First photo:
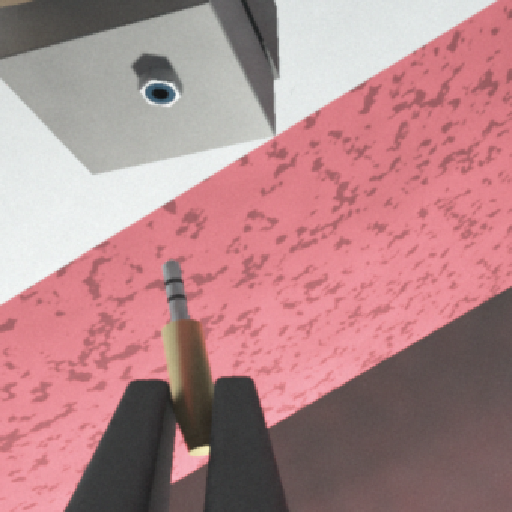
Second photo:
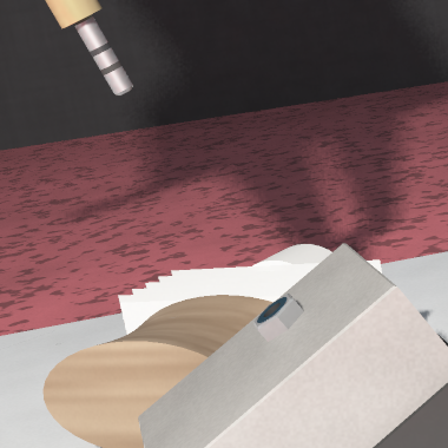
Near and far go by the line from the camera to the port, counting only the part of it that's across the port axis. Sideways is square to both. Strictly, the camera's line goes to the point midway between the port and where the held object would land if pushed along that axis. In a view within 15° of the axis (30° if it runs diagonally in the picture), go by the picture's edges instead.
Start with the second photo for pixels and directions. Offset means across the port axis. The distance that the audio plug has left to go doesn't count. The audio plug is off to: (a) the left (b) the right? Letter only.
b
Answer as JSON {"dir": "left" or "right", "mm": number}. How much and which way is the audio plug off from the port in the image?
{"dir": "right", "mm": 5.9}
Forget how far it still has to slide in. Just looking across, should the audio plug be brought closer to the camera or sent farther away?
closer
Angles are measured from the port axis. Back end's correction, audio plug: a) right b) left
b
